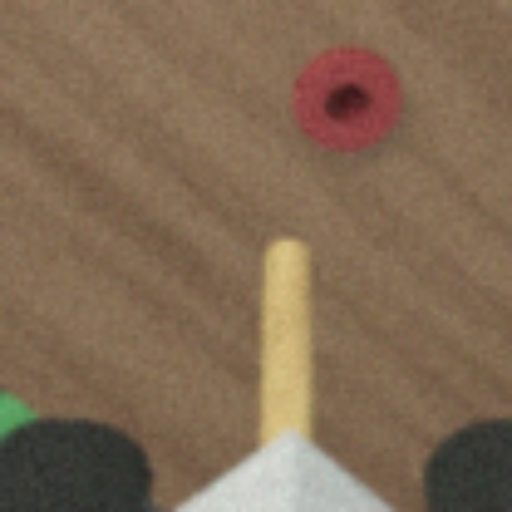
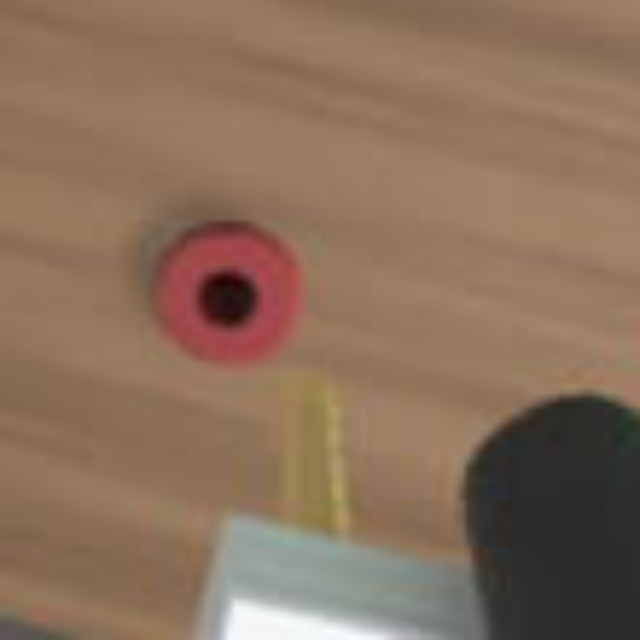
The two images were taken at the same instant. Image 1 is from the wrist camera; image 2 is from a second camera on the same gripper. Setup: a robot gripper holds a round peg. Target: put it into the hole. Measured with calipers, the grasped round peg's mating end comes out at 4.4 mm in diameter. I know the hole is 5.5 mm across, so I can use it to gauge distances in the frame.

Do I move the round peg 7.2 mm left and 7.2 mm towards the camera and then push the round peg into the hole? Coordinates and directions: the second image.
Not yet. That move goes the wrong way. Swing the round peg's back end 4.1 deg left and 3.4 deg away from the camera, pivoting on its tip. Shift the round peg 7.2 mm left and 7.2 mm away from the camera. Then push it straight in.
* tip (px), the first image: (287, 259)
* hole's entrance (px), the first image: (348, 104)
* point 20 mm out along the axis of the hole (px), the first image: (372, 186)
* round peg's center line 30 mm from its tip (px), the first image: (287, 447)
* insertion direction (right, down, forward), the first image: [-0.08, -0.32, 0.95]
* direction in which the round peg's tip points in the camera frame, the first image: [0.02, -0.32, 0.95]
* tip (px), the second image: (302, 395)
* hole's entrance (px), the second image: (226, 299)
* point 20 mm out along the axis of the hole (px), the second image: (207, 396)
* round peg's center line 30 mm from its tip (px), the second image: (316, 574)
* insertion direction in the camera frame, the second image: [0.08, -0.25, 0.96]
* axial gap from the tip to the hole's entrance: 32.7 mm
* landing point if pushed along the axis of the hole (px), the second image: (320, 235)
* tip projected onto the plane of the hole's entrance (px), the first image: (262, 114)
